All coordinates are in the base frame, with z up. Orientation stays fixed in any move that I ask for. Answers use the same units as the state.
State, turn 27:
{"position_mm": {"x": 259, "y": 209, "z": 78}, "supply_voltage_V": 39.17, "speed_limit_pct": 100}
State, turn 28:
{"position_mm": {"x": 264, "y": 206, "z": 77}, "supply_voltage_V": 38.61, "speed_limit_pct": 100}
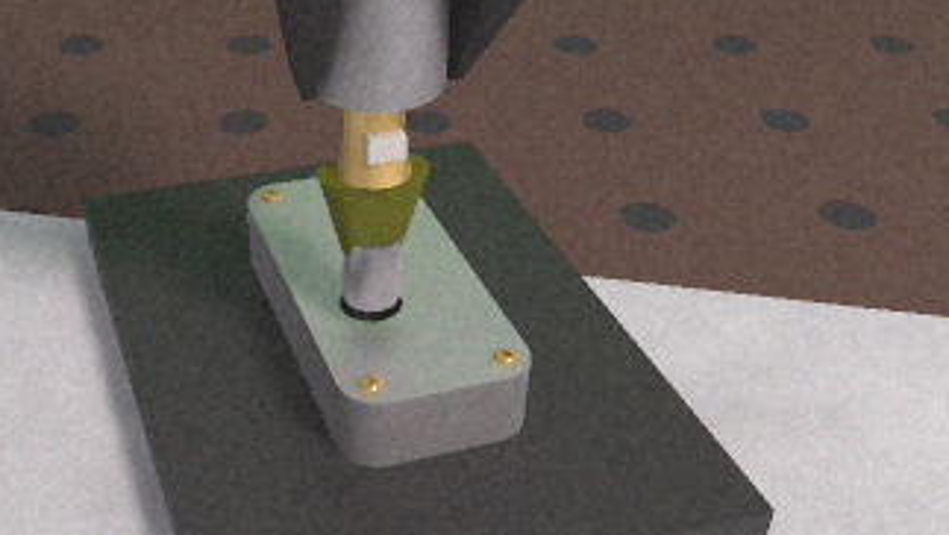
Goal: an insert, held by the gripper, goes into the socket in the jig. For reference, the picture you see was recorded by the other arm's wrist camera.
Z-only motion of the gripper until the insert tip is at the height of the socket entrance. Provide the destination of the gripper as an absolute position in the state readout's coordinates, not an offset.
{"x": 264, "y": 206, "z": 72}

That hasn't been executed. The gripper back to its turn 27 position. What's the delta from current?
{"x": -5, "y": 3, "z": 1}
